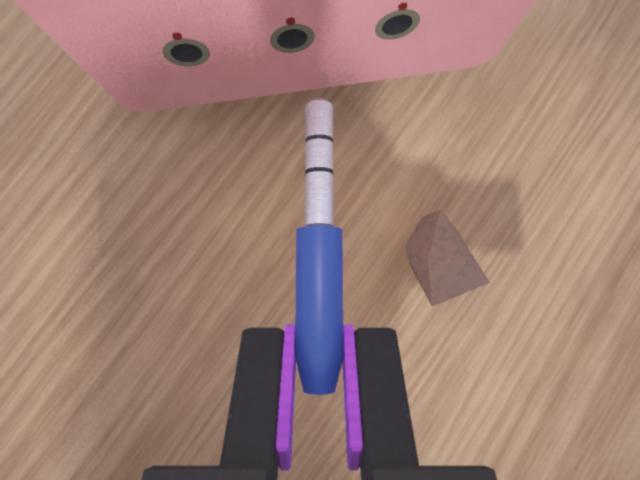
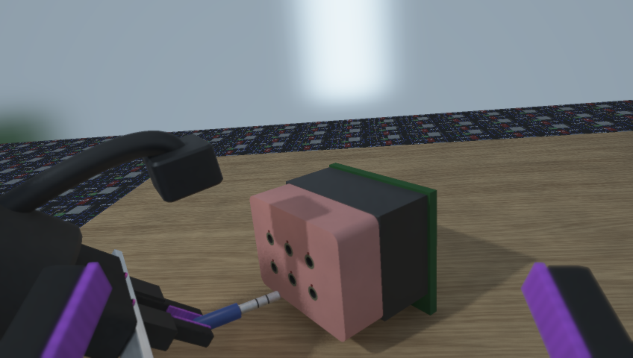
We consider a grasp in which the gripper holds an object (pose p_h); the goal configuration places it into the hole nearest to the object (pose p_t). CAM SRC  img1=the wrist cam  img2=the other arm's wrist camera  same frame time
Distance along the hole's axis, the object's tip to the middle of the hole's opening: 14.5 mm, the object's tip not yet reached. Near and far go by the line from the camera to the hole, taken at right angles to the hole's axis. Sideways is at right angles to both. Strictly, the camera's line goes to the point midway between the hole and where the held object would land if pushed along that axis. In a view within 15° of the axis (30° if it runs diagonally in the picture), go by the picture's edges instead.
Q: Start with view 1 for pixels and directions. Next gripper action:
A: Tilt the object's back end 8° to the right, pivoting on its tip. Shift the object 3.9 mm to the left and 3.8 mm nearer to the camera. Then guide it straight in.

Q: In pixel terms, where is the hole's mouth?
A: (292, 39)

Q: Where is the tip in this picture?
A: (319, 103)

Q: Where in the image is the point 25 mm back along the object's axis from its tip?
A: (319, 207)

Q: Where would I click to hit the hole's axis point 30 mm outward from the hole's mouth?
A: (310, 164)

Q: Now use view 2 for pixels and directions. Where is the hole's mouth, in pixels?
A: (292, 279)

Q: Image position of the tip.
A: (279, 294)

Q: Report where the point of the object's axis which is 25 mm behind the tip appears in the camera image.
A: (245, 307)

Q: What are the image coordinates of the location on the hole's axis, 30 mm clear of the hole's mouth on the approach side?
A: (256, 297)

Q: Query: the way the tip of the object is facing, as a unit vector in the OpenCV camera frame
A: [0.87, -0.23, 0.45]

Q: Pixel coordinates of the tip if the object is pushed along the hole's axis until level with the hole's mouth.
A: (296, 286)

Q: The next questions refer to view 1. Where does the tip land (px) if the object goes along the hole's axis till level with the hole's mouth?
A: (310, 46)
